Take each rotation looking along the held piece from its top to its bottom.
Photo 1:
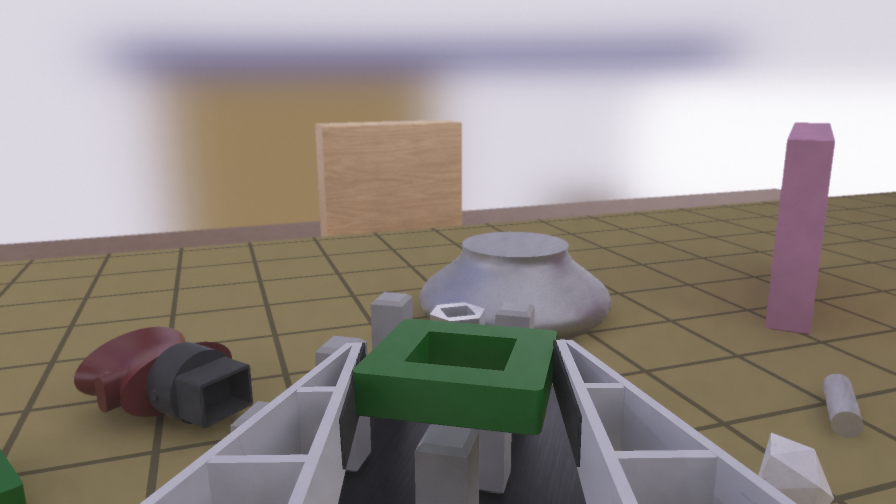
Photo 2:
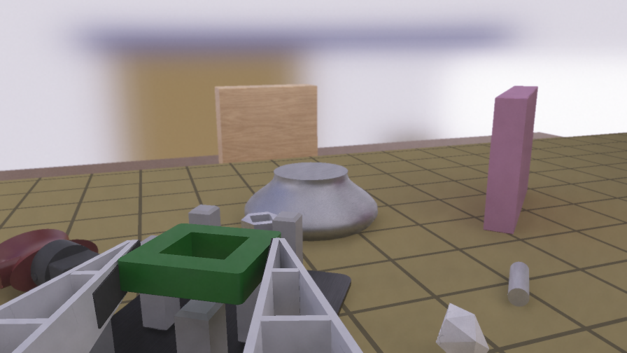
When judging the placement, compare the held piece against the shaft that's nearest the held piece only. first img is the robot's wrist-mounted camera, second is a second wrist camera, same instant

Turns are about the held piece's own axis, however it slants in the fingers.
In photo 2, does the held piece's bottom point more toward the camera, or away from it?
away

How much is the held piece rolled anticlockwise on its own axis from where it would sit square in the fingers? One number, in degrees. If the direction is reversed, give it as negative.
-12
